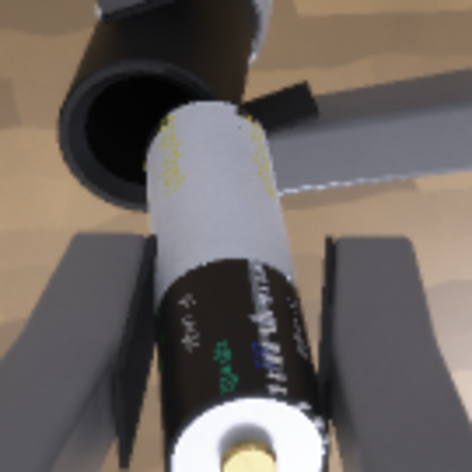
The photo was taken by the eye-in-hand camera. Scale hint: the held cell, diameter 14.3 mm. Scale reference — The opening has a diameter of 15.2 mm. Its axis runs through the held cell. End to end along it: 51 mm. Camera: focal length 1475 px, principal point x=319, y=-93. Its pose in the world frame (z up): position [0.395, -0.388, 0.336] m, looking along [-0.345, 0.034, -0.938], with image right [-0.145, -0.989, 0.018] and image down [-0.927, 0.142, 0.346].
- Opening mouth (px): x=144, y=139
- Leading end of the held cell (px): x=206, y=153
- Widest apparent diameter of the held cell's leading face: 123 px
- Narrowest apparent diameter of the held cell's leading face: 105 px
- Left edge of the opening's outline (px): x=83, y=123
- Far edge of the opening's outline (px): x=131, y=190
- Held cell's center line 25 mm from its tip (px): x=224, y=282
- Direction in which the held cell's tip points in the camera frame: [-0.14, -0.37, 0.92]
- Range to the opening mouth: 18.1 cm
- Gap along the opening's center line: 5.3 mm
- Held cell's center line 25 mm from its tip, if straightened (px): x=177, y=283
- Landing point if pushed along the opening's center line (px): x=212, y=129
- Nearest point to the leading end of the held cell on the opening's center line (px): x=137, y=162

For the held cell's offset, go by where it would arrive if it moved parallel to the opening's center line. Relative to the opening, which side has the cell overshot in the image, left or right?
Right

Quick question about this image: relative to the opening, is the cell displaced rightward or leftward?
It's displaced rightward.

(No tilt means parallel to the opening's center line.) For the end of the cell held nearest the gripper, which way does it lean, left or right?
right

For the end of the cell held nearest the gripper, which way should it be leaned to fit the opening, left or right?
left

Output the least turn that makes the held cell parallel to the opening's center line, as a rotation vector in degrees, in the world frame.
[-11, 2, 0]

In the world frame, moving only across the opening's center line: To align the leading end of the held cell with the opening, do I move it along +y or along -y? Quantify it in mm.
8.4 mm +y

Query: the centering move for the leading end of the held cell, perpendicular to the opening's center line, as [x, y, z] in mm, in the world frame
[-0.3, 8.4, -0.6]

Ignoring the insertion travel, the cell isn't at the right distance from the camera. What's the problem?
It's too close to the camera.

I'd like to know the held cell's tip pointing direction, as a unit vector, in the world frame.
[0.05, 0.12, -0.99]
